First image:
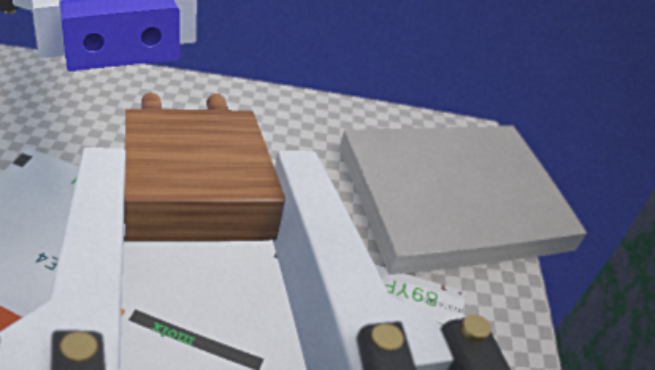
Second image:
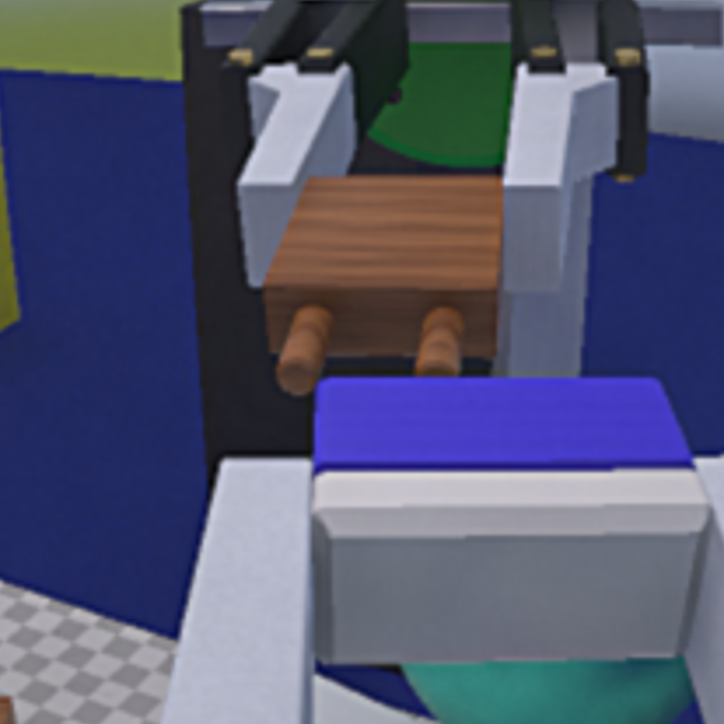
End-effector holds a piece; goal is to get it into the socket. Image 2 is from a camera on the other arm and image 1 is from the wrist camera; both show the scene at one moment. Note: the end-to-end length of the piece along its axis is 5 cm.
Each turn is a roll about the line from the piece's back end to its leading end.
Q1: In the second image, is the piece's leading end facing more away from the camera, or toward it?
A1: toward
